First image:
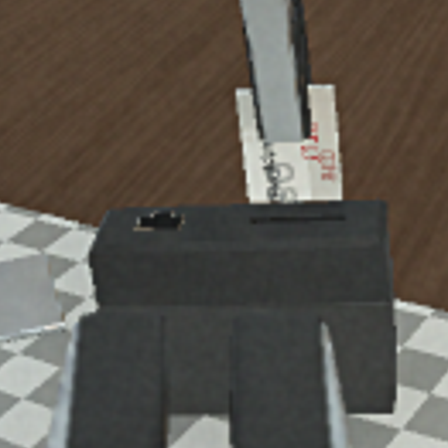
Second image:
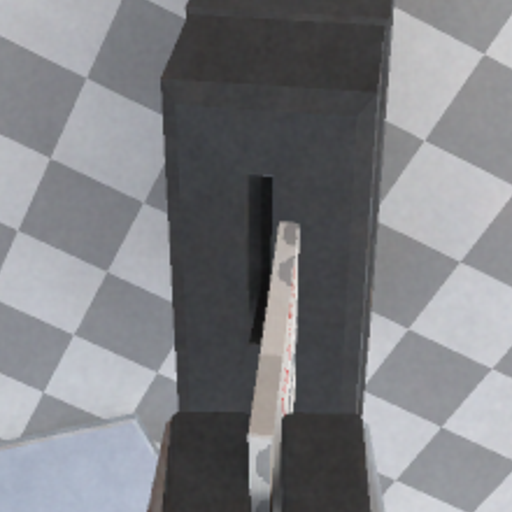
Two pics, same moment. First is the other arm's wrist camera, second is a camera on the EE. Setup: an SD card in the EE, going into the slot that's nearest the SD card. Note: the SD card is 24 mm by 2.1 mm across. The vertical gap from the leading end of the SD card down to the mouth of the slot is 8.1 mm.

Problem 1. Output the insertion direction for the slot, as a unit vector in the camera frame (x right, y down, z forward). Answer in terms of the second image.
[0.14, -0.59, 0.80]
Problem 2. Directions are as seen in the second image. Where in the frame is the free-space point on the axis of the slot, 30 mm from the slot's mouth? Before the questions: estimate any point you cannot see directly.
(218, 448)
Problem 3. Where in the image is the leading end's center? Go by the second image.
(287, 309)
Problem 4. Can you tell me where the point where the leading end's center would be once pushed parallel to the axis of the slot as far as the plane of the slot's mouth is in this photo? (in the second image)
(295, 267)
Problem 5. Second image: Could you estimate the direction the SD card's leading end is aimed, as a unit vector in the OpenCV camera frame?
[0.10, -0.59, 0.80]
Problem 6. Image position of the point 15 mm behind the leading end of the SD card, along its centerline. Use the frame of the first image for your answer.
(290, 148)
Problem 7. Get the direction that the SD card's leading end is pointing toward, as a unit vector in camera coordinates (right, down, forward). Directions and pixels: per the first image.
[0.13, 0.88, 0.46]
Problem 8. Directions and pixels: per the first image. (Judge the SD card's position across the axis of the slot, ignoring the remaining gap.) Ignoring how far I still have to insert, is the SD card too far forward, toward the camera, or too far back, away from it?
It's too far forward.
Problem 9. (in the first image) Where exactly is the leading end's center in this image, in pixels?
(296, 199)
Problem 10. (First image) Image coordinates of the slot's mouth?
(299, 218)
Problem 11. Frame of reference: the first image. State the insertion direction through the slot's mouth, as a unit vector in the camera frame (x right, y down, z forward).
[0.12, 0.90, 0.42]
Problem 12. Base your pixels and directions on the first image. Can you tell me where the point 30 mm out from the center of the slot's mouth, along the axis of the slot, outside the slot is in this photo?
(289, 115)
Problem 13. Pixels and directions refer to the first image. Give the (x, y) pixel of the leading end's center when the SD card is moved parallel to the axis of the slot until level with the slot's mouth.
(298, 226)
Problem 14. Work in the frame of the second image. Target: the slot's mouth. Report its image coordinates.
(259, 265)
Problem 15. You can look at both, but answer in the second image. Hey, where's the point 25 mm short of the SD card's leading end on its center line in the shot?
(267, 474)
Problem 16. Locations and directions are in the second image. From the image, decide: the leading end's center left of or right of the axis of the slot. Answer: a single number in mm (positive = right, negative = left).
4.2
